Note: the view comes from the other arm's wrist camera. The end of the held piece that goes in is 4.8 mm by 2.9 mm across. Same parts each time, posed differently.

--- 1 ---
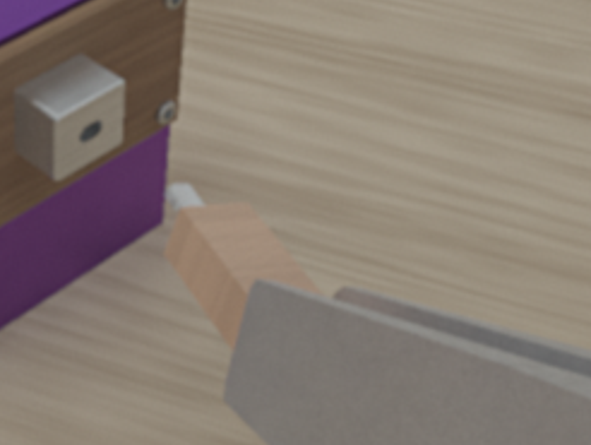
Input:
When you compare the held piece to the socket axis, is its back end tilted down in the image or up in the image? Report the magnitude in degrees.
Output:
down, 14.0°
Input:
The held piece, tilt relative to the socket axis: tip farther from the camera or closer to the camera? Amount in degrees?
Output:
farther, 13.6°
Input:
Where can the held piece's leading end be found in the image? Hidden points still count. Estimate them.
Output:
(177, 190)
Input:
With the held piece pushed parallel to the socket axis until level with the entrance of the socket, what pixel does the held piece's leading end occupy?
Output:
(85, 129)

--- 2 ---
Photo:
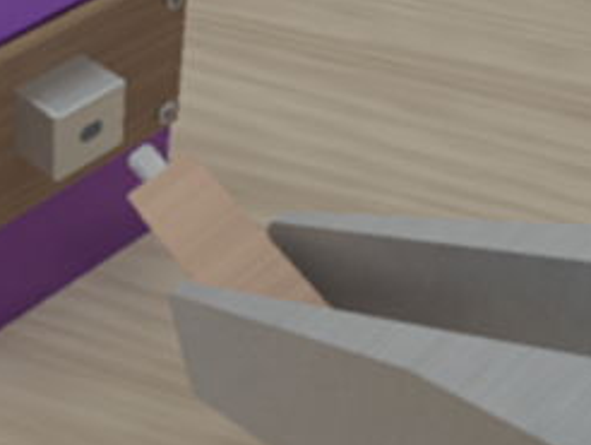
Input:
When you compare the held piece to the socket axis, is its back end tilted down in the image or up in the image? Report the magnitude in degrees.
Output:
down, 11.9°
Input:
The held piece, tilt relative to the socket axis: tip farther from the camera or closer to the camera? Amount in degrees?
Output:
farther, 12.1°
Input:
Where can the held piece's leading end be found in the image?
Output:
(140, 155)
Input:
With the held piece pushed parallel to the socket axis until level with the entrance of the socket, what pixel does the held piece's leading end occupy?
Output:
(99, 127)
